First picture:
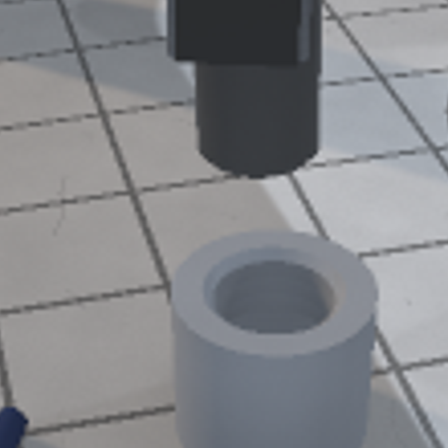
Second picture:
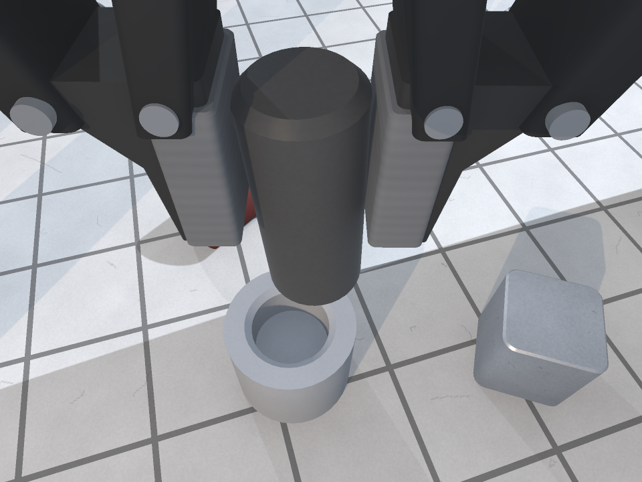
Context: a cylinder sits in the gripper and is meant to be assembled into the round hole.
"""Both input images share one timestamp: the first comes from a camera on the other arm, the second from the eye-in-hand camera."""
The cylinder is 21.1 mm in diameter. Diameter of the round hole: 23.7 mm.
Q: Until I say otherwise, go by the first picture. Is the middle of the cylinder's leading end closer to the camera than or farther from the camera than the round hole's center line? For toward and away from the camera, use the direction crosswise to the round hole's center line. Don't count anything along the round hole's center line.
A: Closer
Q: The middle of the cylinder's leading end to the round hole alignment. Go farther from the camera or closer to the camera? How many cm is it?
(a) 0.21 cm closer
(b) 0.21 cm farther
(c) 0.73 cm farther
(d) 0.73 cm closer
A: c
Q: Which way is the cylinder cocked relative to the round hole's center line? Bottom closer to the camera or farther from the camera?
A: Closer
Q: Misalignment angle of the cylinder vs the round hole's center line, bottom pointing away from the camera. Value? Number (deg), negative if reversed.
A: -3
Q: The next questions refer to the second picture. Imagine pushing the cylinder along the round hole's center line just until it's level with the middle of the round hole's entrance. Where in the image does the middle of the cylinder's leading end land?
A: (314, 333)
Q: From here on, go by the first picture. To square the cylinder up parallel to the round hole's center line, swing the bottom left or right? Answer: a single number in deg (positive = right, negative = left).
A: -1
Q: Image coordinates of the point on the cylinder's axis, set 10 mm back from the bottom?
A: (257, 102)
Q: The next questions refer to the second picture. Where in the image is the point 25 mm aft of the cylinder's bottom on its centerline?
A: (309, 200)
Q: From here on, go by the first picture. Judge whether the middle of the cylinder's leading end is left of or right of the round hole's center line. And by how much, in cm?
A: 0.32 cm left
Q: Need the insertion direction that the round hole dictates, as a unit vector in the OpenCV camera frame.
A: [0.04, 0.78, 0.63]
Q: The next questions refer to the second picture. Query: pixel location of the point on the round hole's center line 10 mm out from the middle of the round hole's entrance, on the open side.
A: (289, 307)
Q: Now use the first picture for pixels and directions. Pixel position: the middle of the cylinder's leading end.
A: (258, 154)
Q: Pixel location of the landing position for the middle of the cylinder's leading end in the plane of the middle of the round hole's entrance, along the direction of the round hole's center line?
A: (257, 312)
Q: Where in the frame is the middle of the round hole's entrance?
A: (274, 289)
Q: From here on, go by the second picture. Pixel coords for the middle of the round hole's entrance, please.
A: (290, 323)
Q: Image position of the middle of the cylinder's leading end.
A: (315, 269)
